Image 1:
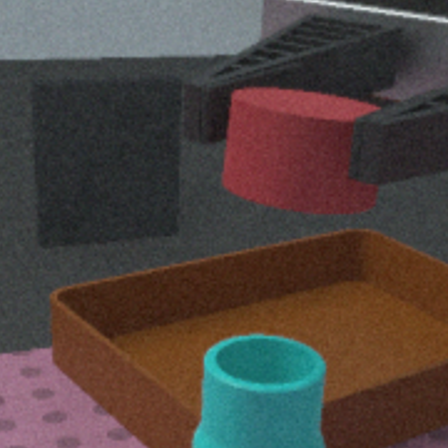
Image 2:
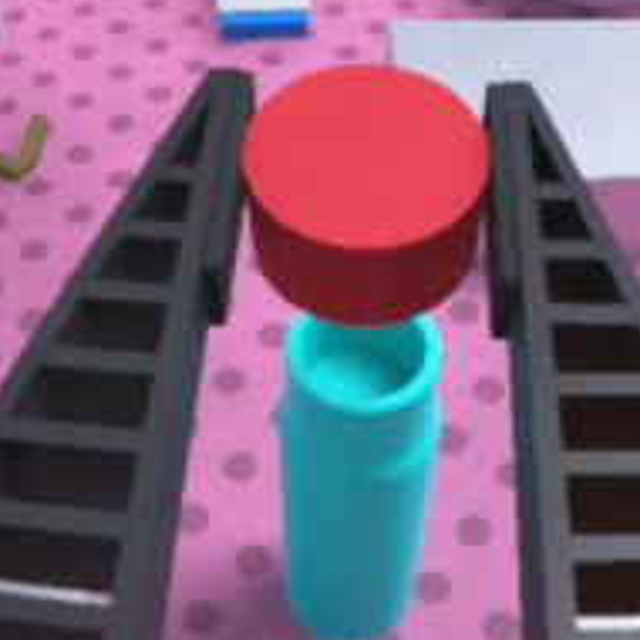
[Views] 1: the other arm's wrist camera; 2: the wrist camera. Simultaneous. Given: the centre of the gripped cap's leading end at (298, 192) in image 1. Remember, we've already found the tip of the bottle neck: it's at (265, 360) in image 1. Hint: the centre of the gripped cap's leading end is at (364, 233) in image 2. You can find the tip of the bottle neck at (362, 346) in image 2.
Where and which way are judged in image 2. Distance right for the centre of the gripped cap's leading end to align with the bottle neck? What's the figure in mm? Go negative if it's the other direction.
0.6
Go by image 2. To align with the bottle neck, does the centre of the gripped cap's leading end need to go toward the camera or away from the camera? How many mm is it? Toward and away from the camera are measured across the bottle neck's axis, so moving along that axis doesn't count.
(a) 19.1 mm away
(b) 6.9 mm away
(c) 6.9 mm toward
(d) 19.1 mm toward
b
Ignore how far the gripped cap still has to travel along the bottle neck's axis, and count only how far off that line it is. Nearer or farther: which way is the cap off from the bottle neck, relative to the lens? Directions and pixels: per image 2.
Nearer
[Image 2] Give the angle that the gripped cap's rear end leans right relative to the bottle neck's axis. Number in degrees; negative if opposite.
-1.1
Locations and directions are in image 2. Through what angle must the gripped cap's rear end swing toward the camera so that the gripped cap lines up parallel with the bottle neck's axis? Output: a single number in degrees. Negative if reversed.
-5.3
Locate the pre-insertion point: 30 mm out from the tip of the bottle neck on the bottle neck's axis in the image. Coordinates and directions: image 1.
(275, 221)
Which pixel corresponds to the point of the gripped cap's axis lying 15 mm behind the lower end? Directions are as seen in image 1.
(310, 114)
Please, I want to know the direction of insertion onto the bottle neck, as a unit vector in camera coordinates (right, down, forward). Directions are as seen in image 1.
[-0.06, 0.87, 0.49]
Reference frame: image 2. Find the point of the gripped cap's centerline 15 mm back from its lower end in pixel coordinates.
(366, 159)
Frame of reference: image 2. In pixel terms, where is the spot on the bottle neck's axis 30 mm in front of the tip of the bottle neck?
(370, 218)
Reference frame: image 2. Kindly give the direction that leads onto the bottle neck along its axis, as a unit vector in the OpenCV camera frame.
[-0.03, 0.76, 0.65]
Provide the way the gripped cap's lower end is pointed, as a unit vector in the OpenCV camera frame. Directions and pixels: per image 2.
[-0.01, 0.70, 0.72]
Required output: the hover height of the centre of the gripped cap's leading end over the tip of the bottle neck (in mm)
34.2 mm
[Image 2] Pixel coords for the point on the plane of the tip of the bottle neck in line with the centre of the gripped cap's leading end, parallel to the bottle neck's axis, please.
(357, 381)
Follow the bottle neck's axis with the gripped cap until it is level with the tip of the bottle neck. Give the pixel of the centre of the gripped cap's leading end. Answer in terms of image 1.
(285, 349)
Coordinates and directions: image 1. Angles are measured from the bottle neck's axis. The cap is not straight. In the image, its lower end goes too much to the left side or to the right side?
left
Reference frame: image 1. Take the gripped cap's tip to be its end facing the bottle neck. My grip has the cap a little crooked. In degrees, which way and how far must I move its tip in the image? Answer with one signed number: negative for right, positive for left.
-3.7°
